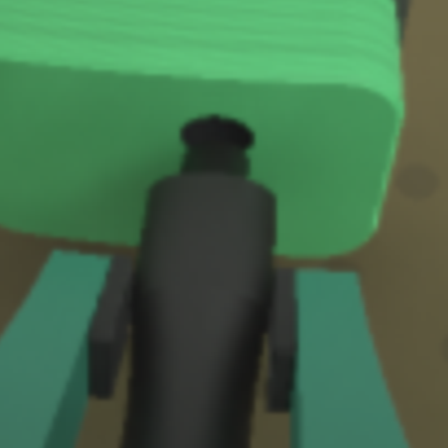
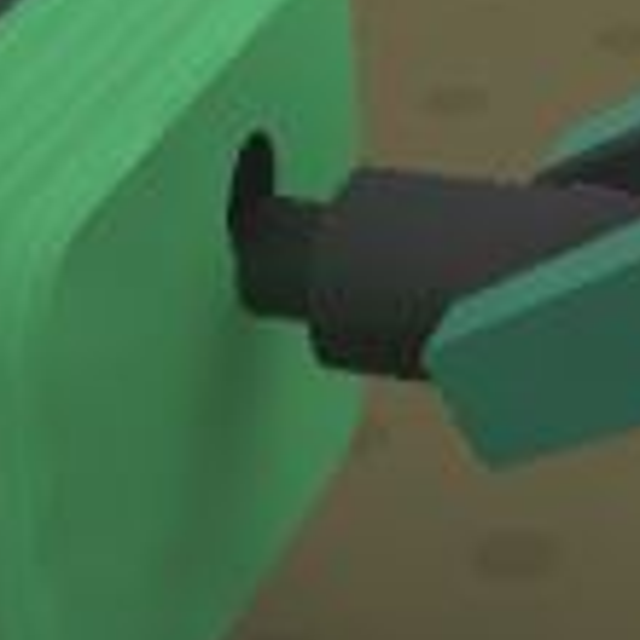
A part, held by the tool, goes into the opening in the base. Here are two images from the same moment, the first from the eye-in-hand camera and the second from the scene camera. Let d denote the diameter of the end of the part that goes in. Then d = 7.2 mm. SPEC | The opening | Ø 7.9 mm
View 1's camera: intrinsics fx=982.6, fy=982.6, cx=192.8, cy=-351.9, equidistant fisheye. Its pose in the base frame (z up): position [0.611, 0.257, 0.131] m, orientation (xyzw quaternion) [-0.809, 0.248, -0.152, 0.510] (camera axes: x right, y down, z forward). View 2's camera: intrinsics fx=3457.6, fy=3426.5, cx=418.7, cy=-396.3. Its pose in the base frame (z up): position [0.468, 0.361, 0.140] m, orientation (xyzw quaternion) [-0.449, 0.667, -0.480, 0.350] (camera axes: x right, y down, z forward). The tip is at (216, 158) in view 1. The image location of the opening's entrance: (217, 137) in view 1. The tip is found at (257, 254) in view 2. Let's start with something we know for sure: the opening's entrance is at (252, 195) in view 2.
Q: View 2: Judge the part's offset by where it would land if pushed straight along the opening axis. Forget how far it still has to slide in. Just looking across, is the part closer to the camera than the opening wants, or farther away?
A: farther away
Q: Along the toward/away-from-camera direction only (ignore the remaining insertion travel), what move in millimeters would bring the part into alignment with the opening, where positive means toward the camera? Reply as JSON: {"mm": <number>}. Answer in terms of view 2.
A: {"mm": 2}
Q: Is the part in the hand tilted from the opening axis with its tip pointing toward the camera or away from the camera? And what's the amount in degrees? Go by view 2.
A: 0°
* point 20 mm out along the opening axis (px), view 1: (200, 303)
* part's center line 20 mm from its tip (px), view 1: (199, 321)
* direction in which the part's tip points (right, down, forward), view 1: [0.09, -0.43, 0.90]
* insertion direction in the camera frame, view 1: [0.09, -0.43, 0.90]
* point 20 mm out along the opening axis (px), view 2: (574, 235)
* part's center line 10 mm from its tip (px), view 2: (415, 274)
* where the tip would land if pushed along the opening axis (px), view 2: (255, 254)
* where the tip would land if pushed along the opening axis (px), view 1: (216, 157)
